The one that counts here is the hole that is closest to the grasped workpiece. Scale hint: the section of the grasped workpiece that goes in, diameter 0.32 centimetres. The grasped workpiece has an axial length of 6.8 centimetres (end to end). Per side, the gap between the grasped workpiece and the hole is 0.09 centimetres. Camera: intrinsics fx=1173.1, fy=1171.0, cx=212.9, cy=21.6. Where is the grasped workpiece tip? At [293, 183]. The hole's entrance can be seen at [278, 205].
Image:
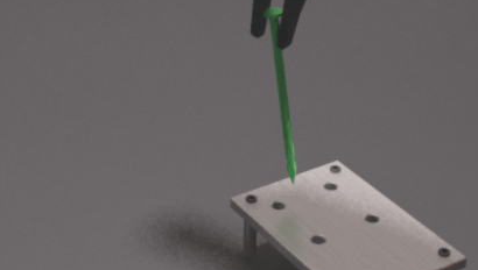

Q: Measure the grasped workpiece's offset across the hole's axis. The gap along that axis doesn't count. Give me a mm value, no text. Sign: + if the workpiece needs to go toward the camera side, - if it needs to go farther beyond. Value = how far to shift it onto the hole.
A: 4.3
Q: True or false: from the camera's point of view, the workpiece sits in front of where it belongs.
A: False
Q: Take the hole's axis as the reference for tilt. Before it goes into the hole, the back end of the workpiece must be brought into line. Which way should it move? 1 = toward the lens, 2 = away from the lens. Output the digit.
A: 1
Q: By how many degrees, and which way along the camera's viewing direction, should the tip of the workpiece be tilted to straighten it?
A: 3° away from the camera
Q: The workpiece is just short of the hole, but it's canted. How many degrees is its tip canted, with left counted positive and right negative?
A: -8°
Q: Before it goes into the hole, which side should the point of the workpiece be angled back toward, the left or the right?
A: It should be angled back toward the left.
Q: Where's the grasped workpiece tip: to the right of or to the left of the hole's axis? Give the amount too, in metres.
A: Right, 0.0051 m
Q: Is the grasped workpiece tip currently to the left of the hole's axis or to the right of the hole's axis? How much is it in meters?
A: Right, 0.0051 m
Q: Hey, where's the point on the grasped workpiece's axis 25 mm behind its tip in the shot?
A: [286, 123]
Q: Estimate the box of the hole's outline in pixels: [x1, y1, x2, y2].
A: [271, 201, 285, 209]
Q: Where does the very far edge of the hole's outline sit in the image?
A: [278, 201]
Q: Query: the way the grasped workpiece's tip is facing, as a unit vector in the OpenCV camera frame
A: [0.13, 0.92, 0.38]
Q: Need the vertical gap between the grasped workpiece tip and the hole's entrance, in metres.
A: 0.0069 m
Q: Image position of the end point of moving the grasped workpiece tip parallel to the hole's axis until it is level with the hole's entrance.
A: [292, 199]
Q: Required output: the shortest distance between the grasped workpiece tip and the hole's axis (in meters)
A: 0.0066 m
